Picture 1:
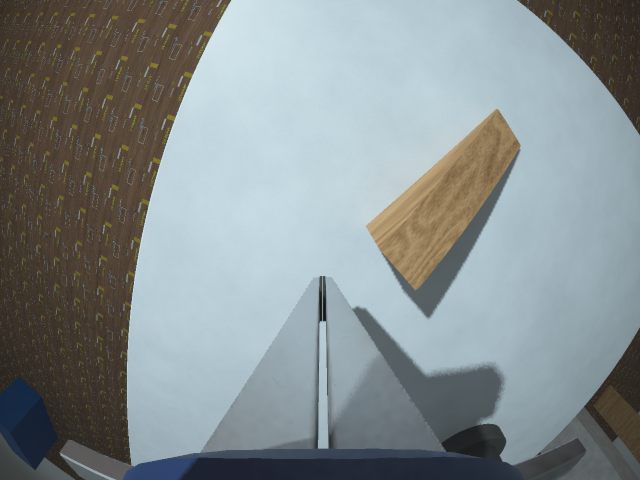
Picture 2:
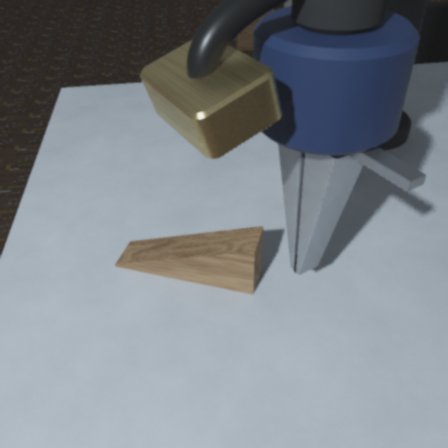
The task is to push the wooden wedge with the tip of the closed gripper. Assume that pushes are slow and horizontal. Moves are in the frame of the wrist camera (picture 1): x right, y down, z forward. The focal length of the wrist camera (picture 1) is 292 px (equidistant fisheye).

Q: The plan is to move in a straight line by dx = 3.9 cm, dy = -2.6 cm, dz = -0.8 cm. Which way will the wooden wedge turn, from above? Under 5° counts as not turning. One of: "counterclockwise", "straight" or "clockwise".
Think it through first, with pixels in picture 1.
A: The push goes from (322, 291) to (402, 240).
In picture 1, it goes mostly right.
The center of mass is at (439, 203). Projected to the push's height, it's at (456, 211).
The push's line passes through the center of mass.
Pushing right, through the center of mass, slides it with almost no turn.
Answer: straight
